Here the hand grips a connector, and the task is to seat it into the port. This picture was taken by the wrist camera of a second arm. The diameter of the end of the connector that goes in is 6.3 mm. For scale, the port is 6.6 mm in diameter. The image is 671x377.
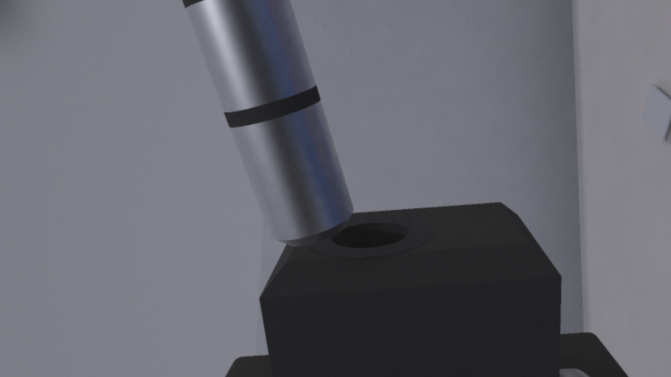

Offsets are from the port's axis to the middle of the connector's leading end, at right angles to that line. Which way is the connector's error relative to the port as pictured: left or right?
Left
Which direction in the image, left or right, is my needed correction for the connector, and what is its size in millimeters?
Right, 4.2 mm
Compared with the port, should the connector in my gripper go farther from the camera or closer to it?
It should go farther from the camera.
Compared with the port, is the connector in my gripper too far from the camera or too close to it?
It's too close to the camera.
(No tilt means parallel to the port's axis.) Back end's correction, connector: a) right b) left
a
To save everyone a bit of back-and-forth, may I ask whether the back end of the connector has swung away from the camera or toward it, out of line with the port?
Toward
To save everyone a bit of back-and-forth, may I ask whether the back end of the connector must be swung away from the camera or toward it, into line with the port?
Away
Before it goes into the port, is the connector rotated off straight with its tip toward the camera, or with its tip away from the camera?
It's rotated with its tip away from the camera.
